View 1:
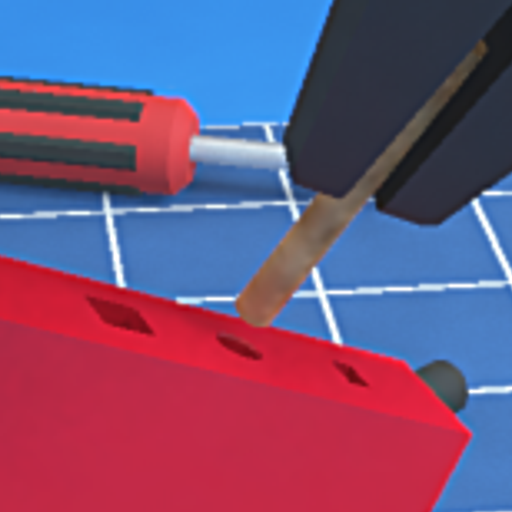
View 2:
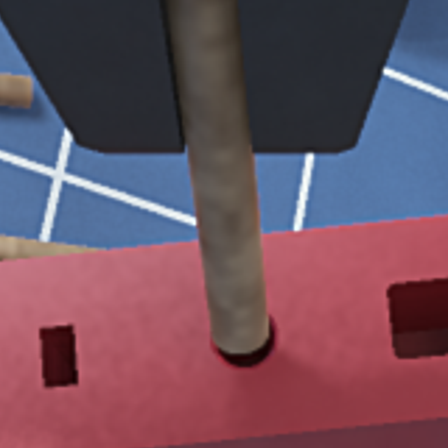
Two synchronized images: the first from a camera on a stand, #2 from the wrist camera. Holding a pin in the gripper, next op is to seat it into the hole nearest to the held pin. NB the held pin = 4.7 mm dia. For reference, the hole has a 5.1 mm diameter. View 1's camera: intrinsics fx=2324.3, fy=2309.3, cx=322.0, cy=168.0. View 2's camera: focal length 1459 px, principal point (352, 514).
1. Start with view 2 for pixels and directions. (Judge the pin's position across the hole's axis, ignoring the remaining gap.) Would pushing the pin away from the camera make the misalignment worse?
No
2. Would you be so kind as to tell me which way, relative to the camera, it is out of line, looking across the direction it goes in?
Toward the camera
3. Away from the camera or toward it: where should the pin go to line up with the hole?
Away from it
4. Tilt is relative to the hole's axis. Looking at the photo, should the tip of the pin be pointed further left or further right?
It should be pointed further right.
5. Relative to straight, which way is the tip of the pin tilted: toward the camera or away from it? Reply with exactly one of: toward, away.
toward
